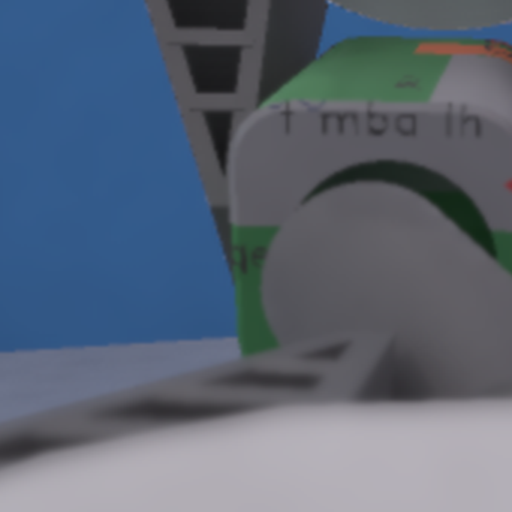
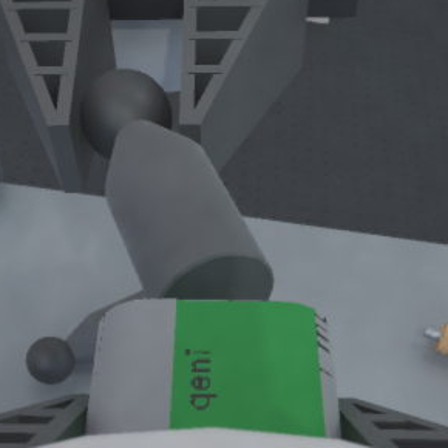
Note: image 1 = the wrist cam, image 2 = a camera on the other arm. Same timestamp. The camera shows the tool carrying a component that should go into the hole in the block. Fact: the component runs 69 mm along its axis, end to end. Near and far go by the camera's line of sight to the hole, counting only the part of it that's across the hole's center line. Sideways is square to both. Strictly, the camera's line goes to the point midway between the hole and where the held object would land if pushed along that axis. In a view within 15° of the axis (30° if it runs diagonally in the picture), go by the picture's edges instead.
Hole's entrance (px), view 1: [390, 265]
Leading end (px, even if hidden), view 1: [363, 280]
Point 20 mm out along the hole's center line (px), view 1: [369, 317]
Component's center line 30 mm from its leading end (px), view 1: [437, 375]
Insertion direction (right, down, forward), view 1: [0.01, -0.32, 0.95]
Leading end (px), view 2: [216, 301]
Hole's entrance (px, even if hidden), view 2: [207, 371]
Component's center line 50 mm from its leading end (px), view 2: [138, 141]
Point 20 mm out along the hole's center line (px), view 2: [209, 285]
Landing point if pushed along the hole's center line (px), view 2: [215, 364]
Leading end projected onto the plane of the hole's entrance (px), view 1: [378, 247]

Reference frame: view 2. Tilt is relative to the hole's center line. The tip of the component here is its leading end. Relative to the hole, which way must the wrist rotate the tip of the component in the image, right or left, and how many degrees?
Left, 21 degrees

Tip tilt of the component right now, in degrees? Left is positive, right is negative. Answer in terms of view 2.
-21°

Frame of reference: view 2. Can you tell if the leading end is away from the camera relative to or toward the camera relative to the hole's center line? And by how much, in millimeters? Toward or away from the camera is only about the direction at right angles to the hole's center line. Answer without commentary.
Toward, 2 mm

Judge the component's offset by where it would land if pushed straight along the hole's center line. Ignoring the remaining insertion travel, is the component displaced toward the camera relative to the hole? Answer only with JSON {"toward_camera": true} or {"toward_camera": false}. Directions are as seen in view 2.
{"toward_camera": true}

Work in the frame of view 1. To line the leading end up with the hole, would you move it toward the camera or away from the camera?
Away

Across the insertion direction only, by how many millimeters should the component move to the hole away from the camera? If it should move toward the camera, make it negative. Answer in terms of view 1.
+2 mm
